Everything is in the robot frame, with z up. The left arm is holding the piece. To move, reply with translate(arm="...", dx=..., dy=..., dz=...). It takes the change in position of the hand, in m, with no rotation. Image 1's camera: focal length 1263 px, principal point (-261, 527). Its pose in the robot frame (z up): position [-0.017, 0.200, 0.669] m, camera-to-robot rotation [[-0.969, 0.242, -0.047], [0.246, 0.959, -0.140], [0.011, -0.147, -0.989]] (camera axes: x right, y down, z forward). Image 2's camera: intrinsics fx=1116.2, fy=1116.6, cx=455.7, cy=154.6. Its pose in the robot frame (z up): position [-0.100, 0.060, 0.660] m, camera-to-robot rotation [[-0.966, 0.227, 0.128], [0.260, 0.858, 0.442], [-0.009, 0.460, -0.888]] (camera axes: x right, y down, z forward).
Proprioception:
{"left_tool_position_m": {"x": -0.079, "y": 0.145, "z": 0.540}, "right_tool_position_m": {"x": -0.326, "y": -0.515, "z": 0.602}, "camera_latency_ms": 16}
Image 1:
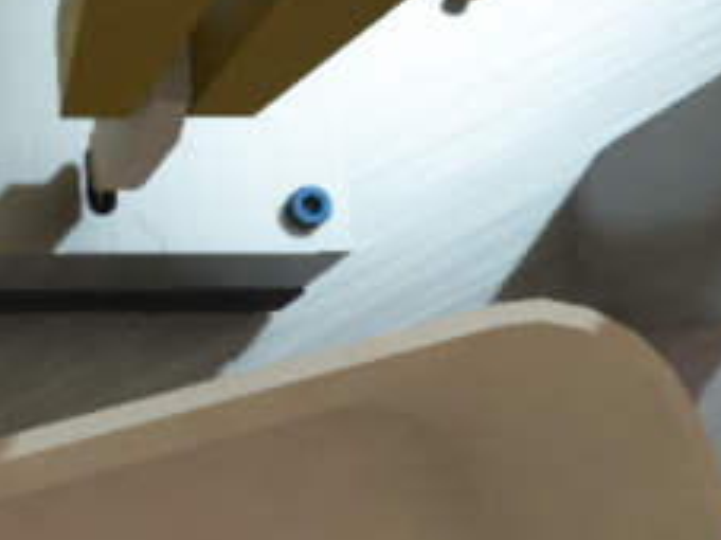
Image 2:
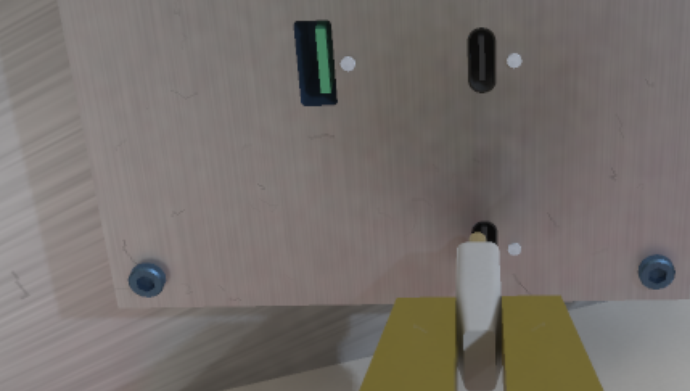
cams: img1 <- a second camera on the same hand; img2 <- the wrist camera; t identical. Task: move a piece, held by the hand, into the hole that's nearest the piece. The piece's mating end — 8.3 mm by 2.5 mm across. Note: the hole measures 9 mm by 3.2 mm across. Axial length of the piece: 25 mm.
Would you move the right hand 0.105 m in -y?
translate(arm="right", dx=0.000, dy=-0.105, dz=0.000)
